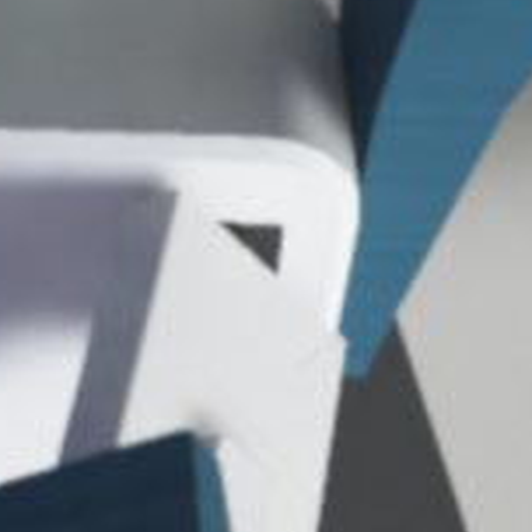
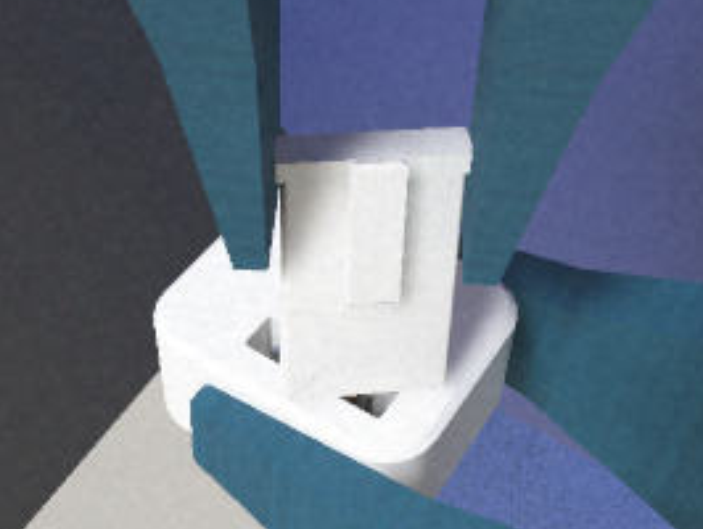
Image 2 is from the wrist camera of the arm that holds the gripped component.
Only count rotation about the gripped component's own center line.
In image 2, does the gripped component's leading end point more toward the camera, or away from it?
away
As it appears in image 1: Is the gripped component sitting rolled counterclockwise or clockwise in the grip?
counterclockwise
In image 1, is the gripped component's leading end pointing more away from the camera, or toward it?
away
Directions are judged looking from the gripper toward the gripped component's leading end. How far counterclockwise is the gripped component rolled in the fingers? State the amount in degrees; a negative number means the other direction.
12
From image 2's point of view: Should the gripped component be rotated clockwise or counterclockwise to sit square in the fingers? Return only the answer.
clockwise
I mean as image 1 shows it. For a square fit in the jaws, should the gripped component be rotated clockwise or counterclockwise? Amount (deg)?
12° clockwise
